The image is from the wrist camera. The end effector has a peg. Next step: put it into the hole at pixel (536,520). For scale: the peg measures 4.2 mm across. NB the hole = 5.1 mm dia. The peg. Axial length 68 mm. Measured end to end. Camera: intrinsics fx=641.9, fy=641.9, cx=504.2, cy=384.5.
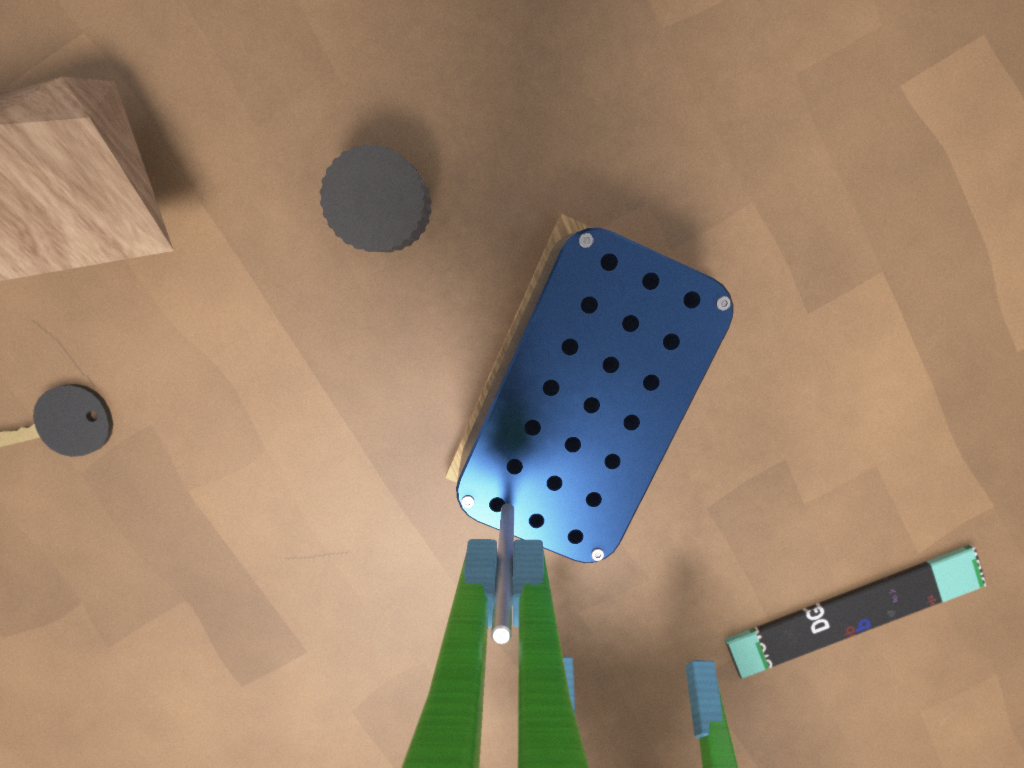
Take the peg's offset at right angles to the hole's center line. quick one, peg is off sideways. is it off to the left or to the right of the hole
to the left

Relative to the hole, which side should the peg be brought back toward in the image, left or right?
Right

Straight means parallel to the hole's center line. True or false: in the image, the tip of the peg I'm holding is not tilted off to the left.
True

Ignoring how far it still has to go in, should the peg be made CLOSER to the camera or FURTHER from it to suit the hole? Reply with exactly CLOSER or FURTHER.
FURTHER

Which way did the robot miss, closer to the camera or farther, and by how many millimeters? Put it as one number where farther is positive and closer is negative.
-5 mm

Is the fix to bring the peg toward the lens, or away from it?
Away from the lens, 5 mm.
